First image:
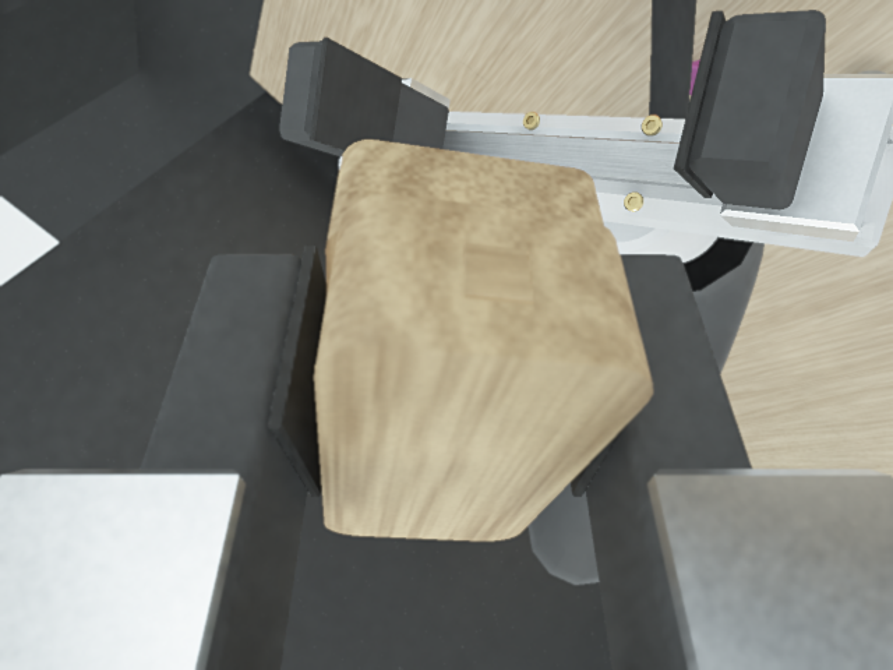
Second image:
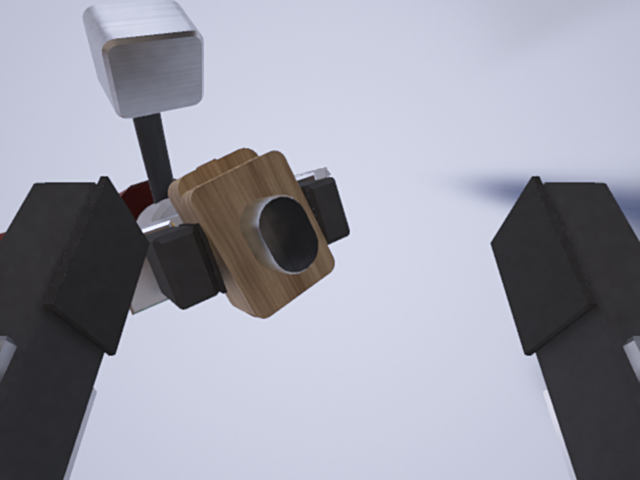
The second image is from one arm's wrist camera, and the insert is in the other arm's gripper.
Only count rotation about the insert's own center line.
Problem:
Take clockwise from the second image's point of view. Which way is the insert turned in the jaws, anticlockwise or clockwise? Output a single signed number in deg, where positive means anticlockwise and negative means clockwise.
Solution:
9

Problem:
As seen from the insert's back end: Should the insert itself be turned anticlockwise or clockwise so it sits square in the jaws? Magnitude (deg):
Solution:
Anticlockwise, 9 degrees
